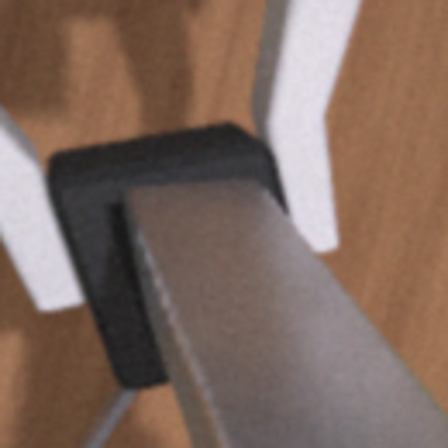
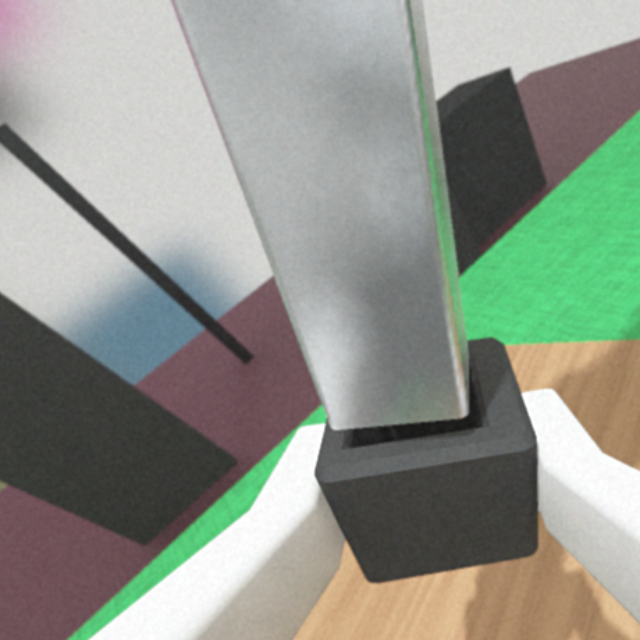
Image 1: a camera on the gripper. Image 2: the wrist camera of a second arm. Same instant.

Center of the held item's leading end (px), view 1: [204, 251]
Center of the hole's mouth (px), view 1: [201, 265]
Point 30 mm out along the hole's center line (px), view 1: [231, 313]
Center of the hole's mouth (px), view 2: [415, 394]
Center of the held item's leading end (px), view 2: [406, 387]
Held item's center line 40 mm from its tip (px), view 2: [331, 65]
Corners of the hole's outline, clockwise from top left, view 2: [360, 371], [468, 355], [482, 423], [348, 444]
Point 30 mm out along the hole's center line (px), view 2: [369, 203]
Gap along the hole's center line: 3.6 mm
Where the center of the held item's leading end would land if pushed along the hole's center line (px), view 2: [411, 405]
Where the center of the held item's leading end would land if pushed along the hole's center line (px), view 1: [201, 246]

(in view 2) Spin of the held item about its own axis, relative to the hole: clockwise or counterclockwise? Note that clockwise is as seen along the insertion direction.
Clockwise

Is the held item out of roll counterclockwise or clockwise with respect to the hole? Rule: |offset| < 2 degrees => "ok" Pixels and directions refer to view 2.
Clockwise

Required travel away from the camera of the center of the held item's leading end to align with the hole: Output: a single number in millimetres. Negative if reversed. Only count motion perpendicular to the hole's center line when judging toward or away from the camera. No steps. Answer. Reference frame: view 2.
2.6

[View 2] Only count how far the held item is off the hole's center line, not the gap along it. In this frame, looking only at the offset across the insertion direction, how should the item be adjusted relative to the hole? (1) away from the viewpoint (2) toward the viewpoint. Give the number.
1

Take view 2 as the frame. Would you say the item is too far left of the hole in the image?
Yes

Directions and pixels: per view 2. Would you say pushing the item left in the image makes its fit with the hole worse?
Yes

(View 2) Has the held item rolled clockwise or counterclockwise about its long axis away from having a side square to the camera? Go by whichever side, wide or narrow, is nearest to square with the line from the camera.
Clockwise

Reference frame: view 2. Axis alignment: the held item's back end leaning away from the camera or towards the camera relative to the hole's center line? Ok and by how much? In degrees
Away, 4 degrees

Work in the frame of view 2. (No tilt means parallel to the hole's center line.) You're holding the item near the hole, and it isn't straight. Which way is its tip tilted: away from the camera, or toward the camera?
toward

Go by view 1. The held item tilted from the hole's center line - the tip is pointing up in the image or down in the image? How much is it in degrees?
Up, 4 degrees

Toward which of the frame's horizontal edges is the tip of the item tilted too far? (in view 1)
Toward the top edge
